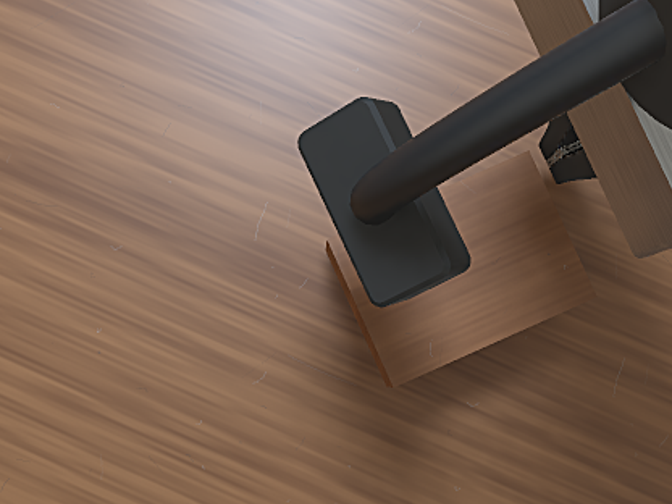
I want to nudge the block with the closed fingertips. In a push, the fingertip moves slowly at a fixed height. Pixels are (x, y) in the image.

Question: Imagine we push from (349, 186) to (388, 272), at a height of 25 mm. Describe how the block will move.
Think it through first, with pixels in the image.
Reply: In the image, it goes mostly down.
The center of mass is at (455, 272).
The push's line passes left of the center of mass.
Pushing down, left of the center of mass, turns it counterclockwise.
Answer: It slides, and turns counterclockwise by about 25° (seen from above).
